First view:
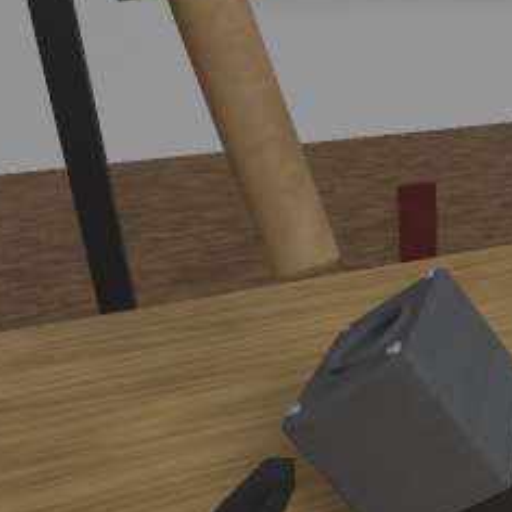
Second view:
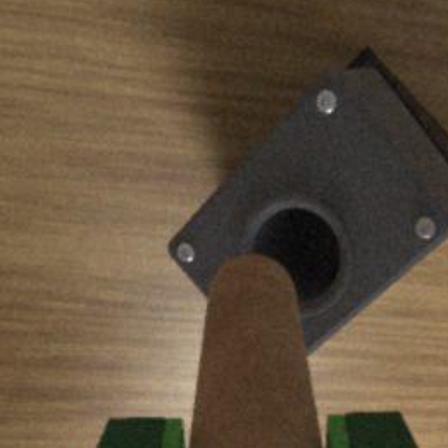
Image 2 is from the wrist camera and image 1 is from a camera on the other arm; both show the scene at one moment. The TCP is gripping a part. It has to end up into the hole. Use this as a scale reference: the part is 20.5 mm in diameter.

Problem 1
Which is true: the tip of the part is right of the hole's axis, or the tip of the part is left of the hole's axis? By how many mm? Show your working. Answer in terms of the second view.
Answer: Tip at x=252, y=297, hole at x=293, y=258
Gap along the axis ≈ 26.2 mm
Pushed straight in, it lands at x=284, y=273
Its miss has a component of 9.4 px left
Scale that way ≈ 3.71 px/mm
Offset = 9.4 / 3.71 = 2.5 mm
So: left, 2.5 mm
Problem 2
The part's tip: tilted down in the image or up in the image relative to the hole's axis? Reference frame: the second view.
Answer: up
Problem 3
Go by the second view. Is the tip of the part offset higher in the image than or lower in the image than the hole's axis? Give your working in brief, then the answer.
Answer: Tip at x=252, y=297, hole at x=293, y=258
Gap along the axis ≈ 26.2 mm
Pushed straight in, it lands at x=284, y=273
Its miss has a component of 16.3 px down in the image
Scale that way ≈ 3.99 px/mm
Offset = 16.3 / 3.99 = 4.1 mm
So: lower
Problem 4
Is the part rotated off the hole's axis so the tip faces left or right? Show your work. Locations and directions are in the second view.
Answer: Tip at x=252, y=297
50 mm back along its center line: x=254, y=378
If it were straight, that would be at x=165, y=361
The difference has a component of 83.2 px right
At about 5.11 px/mm, that's 83.2 / 5.11 = 16.3 mm
Its rear end leans asin(16.3 / 50) = 19° that way, so its tip points left
So: left
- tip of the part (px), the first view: x=308, y=271
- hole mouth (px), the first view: x=365, y=335
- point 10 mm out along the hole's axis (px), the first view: x=344, y=309
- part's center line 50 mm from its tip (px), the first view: x=245, y=101
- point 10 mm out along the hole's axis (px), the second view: x=282, y=266
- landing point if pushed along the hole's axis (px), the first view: x=364, y=340
